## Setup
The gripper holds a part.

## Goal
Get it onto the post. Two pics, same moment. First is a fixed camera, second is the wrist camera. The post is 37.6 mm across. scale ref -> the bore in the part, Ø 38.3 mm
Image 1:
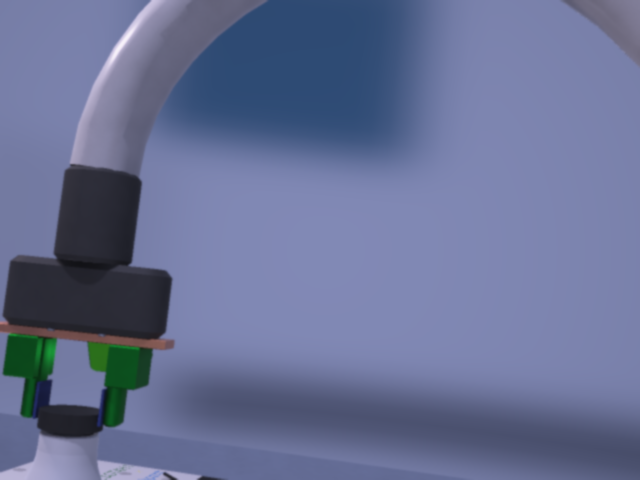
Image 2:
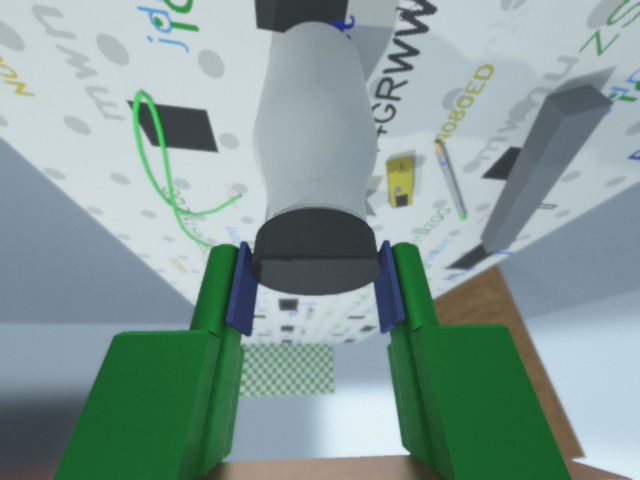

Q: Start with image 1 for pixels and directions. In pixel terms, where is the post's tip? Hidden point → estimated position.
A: (70, 432)
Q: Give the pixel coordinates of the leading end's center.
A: (70, 428)
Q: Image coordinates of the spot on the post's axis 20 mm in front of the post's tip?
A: (74, 401)
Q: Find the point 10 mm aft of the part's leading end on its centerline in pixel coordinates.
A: (72, 412)
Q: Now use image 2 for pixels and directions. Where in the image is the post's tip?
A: (316, 238)
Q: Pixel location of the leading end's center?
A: (316, 244)
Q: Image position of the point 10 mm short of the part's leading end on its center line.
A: (316, 270)
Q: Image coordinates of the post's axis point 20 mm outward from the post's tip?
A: (316, 292)
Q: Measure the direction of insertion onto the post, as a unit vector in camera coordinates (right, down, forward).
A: [-0.02, -0.85, 0.53]
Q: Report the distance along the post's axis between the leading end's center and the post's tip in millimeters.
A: 3 mm
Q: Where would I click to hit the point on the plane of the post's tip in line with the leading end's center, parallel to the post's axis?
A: (315, 238)
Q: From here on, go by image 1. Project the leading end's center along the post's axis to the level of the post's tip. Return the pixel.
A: (69, 432)
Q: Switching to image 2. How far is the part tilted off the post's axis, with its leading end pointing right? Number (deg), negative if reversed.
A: 0
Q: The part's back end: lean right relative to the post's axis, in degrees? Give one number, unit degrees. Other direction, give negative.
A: 0
